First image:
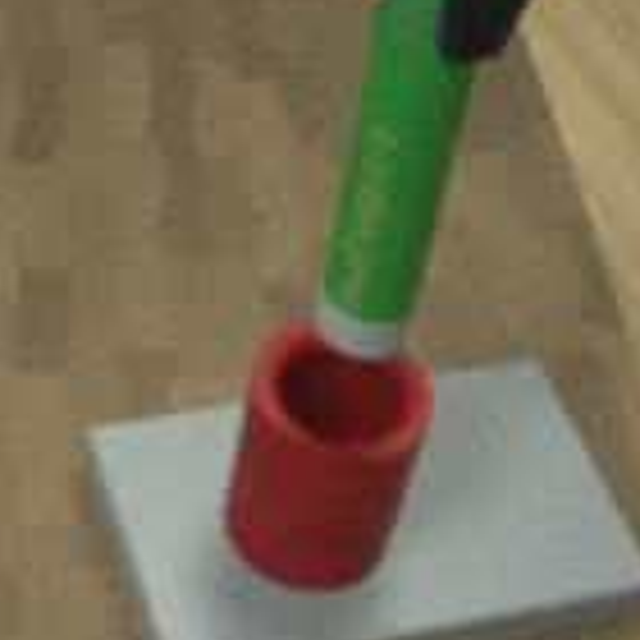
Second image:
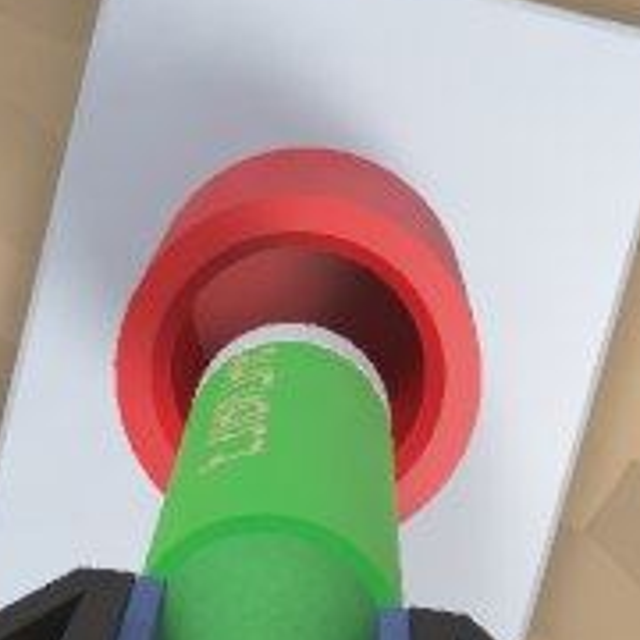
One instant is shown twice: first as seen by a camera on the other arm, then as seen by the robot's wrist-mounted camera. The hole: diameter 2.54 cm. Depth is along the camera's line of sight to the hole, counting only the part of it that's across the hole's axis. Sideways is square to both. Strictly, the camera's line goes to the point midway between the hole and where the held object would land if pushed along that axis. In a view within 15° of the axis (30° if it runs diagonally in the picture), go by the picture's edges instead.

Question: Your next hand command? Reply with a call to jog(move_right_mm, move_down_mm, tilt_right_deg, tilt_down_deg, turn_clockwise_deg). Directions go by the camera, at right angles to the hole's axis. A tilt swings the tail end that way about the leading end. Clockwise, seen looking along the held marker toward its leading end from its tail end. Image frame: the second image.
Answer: jog(0.1, -0.4, 0, 0, 0)
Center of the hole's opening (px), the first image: (343, 387)
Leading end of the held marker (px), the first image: (360, 326)
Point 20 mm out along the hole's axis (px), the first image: (362, 312)
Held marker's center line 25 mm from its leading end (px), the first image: (385, 224)
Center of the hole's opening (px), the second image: (297, 376)
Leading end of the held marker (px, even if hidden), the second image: (291, 417)
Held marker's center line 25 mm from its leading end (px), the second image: (283, 485)
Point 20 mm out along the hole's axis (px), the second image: (292, 422)
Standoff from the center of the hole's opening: 16 mm
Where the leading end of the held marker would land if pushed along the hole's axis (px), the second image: (295, 380)
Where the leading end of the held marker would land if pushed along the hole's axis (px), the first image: (345, 387)
